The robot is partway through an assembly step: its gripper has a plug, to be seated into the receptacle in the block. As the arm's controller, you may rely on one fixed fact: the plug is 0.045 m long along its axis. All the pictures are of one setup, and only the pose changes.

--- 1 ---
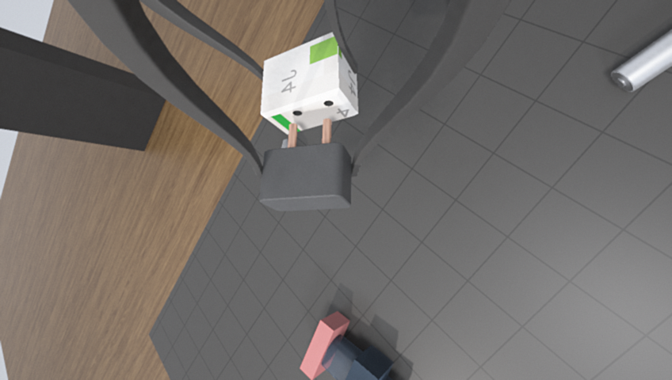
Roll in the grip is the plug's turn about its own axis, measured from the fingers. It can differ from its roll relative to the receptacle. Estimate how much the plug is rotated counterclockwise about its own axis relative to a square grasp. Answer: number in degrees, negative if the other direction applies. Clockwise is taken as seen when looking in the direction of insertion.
21
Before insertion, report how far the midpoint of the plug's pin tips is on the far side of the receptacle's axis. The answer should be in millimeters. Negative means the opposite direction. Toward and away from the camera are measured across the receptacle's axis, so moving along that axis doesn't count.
1.7
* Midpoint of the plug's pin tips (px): (310, 122)
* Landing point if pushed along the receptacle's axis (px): (310, 110)

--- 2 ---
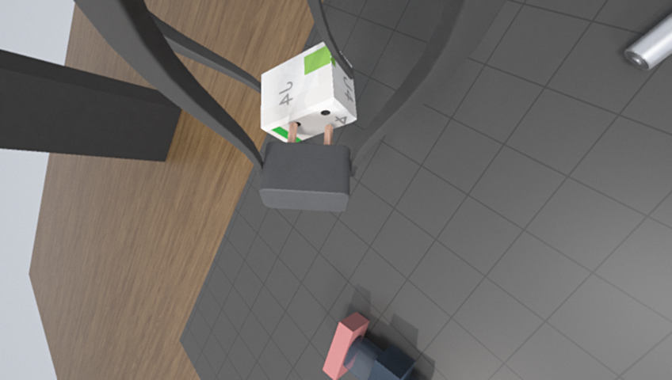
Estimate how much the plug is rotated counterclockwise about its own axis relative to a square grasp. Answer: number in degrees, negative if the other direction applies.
0
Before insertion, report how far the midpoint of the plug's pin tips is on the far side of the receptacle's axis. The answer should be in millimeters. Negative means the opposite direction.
2.3
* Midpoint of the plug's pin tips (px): (311, 125)
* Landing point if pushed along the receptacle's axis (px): (311, 120)
